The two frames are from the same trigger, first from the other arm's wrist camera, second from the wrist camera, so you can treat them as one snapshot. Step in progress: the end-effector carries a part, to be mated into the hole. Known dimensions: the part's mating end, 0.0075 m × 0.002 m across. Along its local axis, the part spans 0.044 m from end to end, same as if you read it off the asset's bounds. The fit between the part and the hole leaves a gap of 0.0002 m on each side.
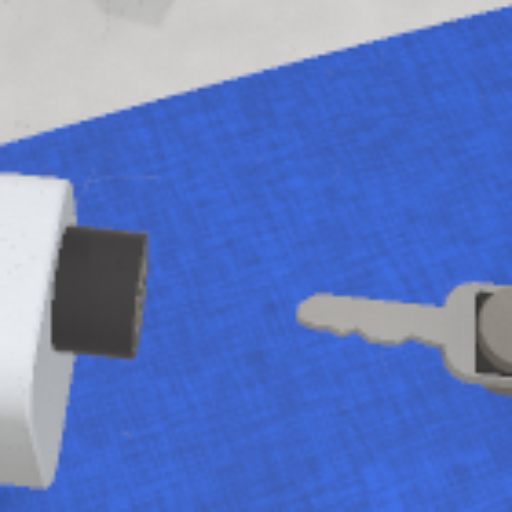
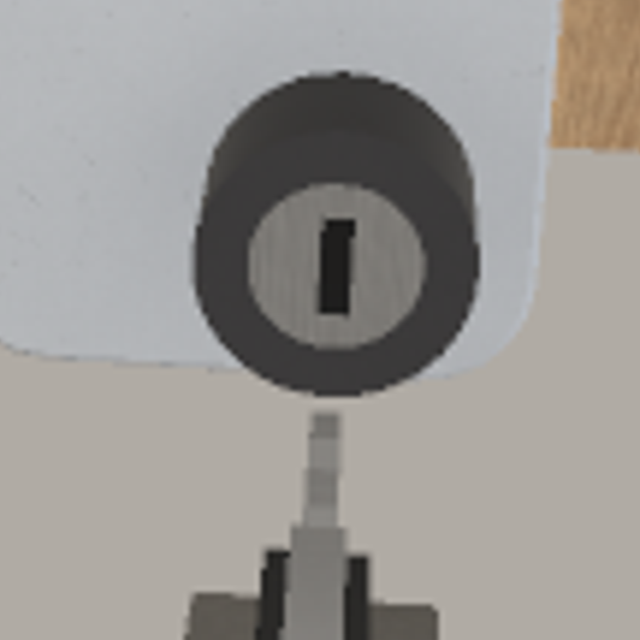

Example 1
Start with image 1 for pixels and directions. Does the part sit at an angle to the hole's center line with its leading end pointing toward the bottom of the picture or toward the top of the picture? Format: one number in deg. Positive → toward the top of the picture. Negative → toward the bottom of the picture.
0

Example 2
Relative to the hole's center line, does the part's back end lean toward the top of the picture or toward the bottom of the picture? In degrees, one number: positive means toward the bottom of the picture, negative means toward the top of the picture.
0
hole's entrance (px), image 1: (140, 296)
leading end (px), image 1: (297, 313)
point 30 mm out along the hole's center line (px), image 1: (314, 315)
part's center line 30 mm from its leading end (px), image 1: (468, 331)
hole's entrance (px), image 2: (335, 266)
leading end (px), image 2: (325, 427)
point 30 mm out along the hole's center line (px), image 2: (324, 448)
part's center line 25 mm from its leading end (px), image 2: (313, 628)
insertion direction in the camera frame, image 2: [0.01, -0.30, 0.95]
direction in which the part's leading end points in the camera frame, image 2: [0.01, -0.30, 0.95]
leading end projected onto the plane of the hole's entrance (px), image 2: (335, 266)
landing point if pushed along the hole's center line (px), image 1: (140, 296)
